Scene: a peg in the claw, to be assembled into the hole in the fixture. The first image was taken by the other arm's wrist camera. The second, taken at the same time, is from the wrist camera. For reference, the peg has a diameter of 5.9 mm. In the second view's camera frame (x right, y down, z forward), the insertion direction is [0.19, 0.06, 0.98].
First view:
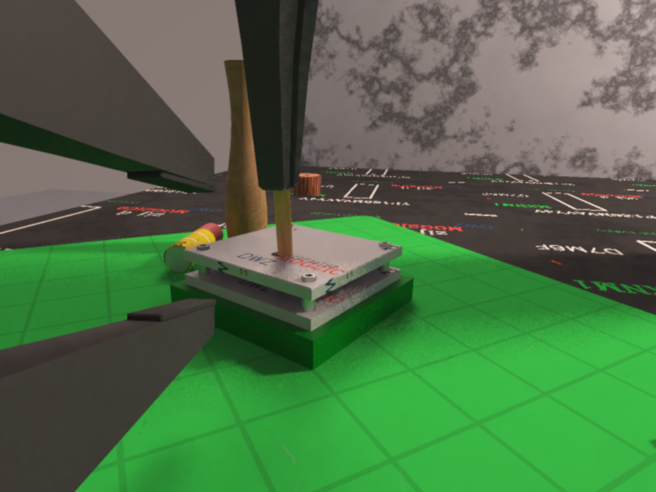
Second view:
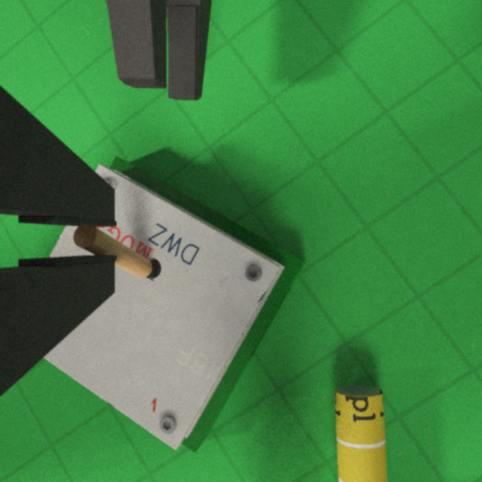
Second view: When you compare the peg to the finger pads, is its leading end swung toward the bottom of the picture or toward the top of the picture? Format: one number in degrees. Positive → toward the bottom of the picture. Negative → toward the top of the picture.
16.0

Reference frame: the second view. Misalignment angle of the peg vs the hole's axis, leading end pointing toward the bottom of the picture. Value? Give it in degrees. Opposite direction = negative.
12.4

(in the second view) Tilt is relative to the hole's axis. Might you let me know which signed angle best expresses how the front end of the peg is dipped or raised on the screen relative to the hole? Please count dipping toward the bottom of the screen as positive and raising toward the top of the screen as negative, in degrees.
+12.4°

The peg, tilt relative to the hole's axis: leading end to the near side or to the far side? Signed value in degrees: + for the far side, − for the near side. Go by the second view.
-0.4

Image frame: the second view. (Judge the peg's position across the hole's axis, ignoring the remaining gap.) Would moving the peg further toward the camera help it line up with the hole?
Yes

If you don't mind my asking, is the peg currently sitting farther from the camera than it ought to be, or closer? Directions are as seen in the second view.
farther
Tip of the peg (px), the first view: (285, 252)
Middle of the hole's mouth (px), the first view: (279, 254)
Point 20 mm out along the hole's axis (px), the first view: (278, 203)
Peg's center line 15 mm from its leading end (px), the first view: (283, 217)
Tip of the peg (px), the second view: (142, 268)
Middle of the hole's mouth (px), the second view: (151, 268)
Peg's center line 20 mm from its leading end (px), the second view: (112, 250)
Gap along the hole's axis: 0.8 mm
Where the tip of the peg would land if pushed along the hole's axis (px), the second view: (143, 268)
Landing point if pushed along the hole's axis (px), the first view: (285, 254)

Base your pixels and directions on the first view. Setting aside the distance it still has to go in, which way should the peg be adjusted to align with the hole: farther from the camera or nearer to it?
Farther

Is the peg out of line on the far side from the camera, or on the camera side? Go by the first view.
On the camera side, 0.6 mm.
